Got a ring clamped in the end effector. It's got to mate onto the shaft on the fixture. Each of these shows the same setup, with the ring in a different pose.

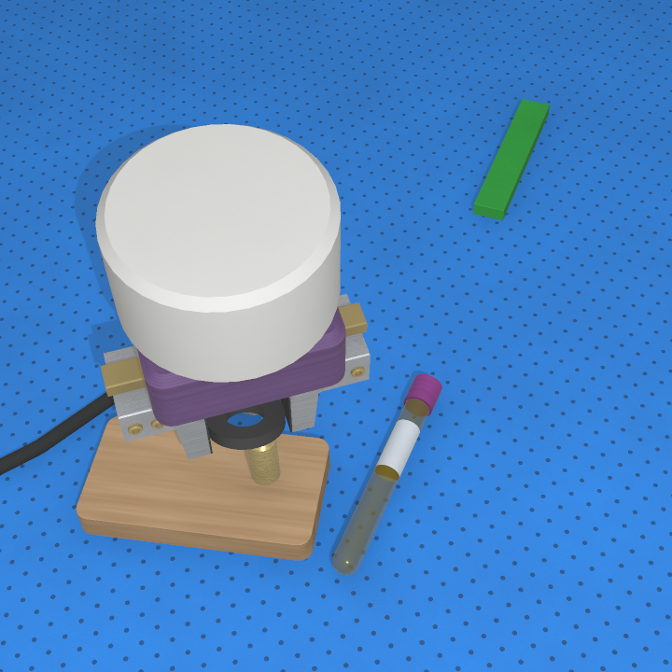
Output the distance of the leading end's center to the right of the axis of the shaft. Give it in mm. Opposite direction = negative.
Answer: -5
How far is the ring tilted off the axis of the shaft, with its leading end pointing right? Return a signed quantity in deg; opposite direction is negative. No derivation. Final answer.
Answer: -3.4
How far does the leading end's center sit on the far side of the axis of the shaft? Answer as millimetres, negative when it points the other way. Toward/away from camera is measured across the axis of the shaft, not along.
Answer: 0
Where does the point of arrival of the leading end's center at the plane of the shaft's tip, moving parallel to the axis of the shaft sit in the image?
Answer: [247, 439]
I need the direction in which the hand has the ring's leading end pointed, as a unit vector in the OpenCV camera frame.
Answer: [0.02, 0.83, 0.56]

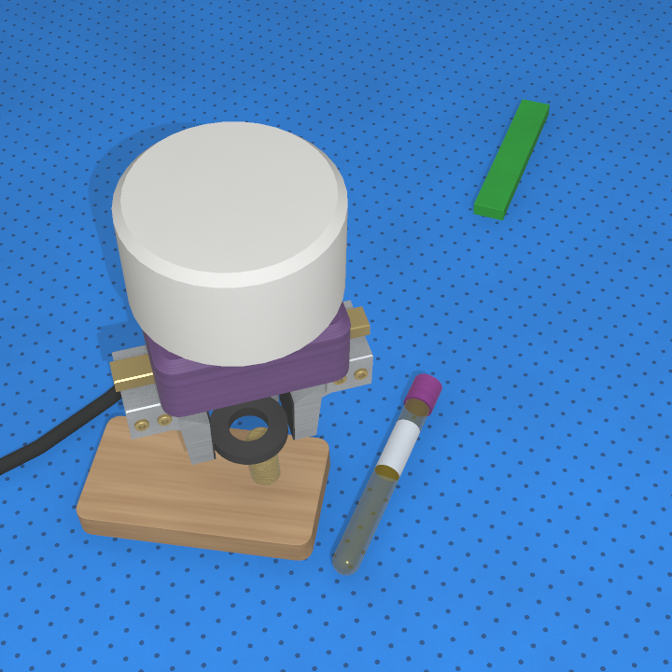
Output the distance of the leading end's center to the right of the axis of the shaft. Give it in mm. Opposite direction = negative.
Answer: -4
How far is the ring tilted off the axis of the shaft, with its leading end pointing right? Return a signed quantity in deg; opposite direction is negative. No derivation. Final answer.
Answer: -2.5
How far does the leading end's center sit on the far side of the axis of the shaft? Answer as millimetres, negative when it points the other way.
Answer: 2
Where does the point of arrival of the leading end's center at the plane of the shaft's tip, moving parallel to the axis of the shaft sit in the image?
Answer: [249, 434]
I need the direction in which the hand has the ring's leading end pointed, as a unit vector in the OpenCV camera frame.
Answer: [-0.01, 0.63, 0.78]

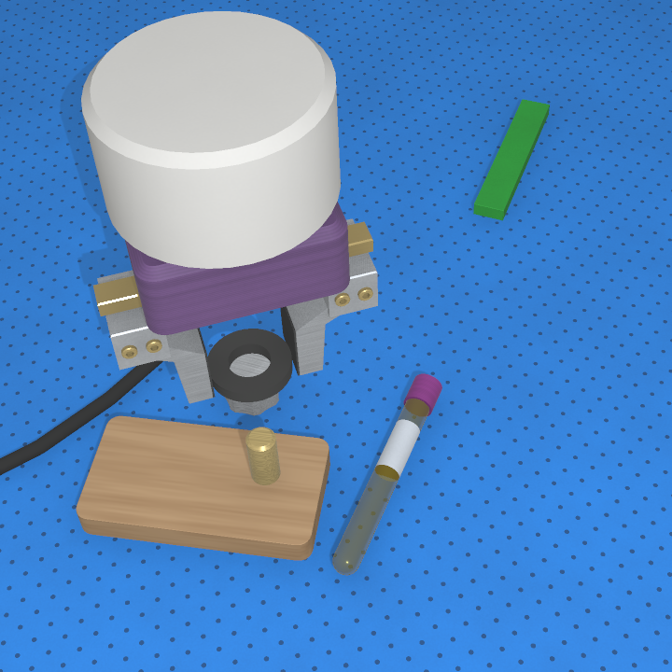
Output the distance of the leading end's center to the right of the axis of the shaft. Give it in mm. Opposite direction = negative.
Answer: 0
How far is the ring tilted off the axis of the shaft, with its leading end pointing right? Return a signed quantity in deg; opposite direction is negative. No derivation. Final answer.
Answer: 0.0
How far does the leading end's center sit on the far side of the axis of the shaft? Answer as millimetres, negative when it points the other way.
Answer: 0
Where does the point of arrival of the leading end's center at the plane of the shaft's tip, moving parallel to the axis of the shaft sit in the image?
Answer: [260, 437]
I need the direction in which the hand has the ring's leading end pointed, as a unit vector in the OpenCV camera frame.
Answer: [0.04, 0.66, 0.75]

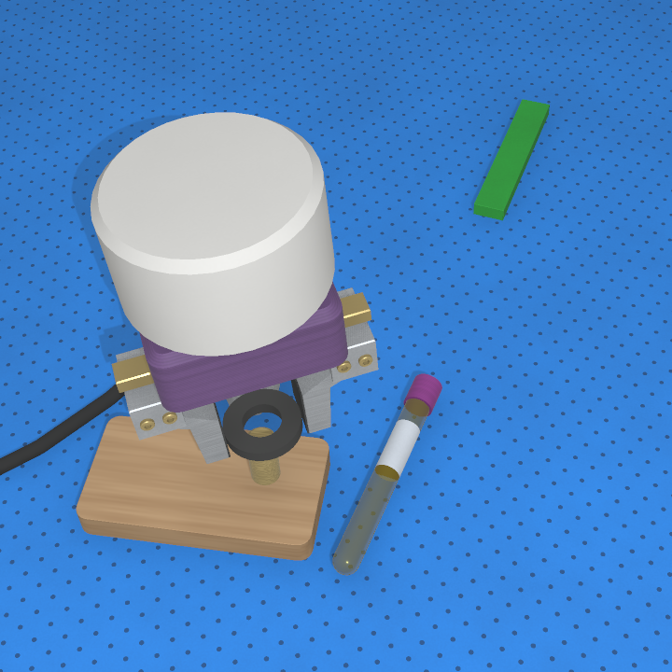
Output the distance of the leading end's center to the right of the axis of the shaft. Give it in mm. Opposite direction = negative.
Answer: 2
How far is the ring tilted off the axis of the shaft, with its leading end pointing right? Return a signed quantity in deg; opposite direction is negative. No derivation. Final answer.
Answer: 3.2
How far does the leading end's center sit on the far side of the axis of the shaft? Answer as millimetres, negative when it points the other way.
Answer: 0
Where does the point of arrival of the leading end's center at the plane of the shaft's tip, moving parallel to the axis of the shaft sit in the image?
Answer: [264, 435]
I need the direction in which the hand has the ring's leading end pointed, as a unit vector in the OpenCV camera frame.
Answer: [0.09, 0.65, 0.76]

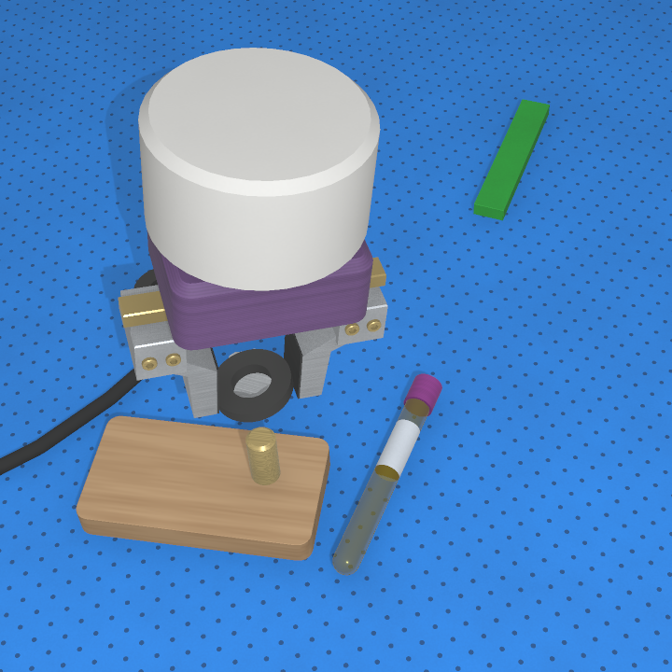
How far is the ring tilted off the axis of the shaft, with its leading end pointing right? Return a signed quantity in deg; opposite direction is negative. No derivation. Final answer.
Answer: 7.0
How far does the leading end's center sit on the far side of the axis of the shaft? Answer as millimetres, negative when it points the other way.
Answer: 5
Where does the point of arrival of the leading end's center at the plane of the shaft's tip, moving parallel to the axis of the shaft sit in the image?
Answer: [259, 427]
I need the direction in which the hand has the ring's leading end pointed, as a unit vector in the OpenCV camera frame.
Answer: [0.15, 0.63, 0.76]
